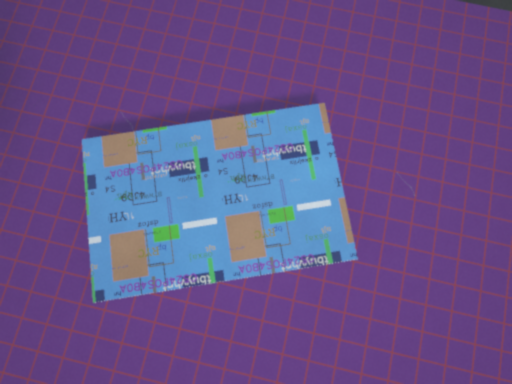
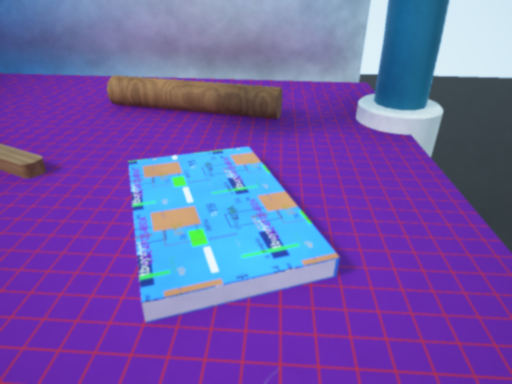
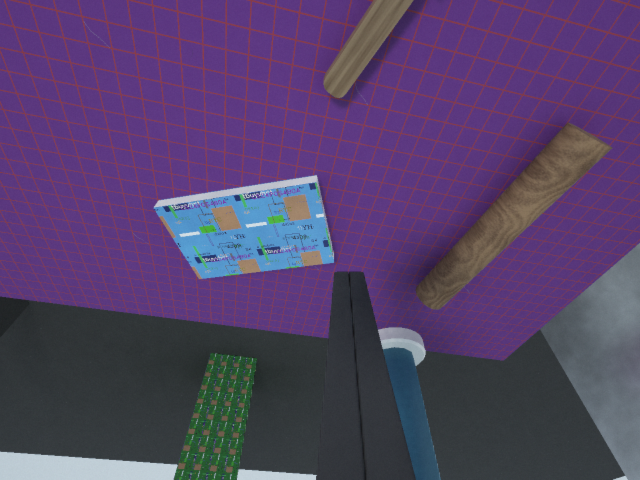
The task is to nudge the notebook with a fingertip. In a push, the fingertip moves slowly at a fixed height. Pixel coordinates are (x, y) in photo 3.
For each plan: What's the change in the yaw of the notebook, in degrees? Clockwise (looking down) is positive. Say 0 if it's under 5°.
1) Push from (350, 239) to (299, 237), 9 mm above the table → 0
